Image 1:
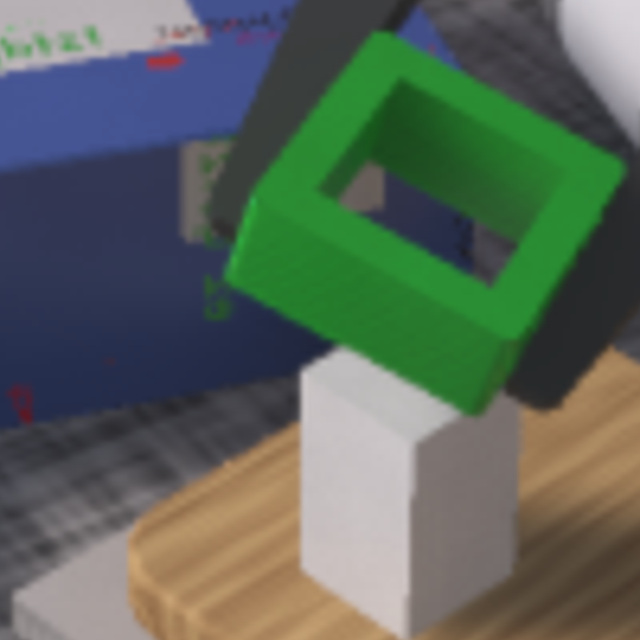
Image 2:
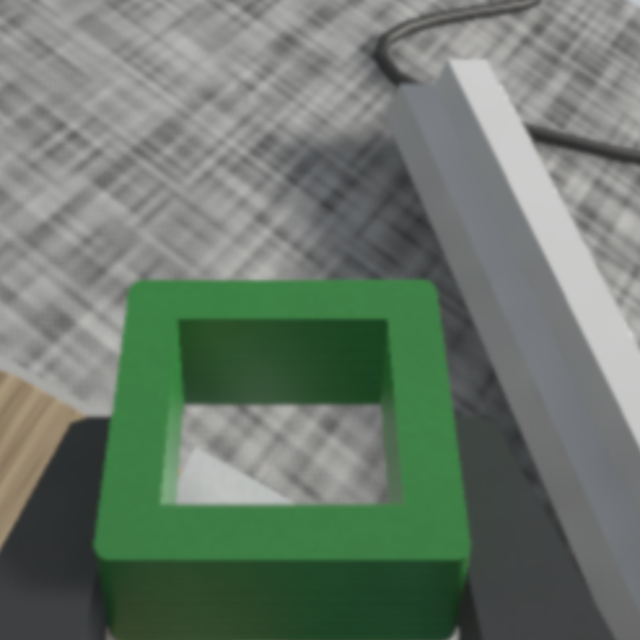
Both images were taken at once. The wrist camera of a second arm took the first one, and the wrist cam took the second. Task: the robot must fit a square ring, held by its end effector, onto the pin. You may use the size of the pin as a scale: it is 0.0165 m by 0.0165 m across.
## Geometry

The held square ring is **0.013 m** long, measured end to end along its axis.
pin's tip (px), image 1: (412, 373)
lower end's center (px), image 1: (410, 262)
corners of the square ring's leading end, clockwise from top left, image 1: (346, 110), (590, 245), (478, 424), (219, 280)
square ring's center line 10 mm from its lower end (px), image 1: (437, 198)
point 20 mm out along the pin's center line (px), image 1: (417, 215)
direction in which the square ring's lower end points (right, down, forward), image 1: [-0.30, 0.58, 0.76]
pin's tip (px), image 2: (233, 552)
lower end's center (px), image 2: (282, 491)
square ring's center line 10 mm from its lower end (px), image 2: (282, 424)
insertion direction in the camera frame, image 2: [-0.31, 0.68, 0.66]
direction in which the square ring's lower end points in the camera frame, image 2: [0.00, 0.79, 0.61]
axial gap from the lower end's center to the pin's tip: 13.8 mm
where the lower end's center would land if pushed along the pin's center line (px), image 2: (240, 555)
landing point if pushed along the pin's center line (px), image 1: (407, 371)

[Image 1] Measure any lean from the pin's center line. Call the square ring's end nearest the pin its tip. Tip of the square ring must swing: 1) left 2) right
2

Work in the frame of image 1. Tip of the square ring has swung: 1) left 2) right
1

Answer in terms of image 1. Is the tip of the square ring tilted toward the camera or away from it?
away

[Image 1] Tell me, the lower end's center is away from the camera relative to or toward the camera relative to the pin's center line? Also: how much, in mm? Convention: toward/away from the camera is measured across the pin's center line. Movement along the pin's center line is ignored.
away, 0.4 mm

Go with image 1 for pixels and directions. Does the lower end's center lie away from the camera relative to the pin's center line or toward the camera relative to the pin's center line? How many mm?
away, 0.4 mm

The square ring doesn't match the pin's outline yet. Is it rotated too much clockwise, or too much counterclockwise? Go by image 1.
It's rotated too much counterclockwise.

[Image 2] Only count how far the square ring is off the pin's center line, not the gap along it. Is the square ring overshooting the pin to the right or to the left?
right
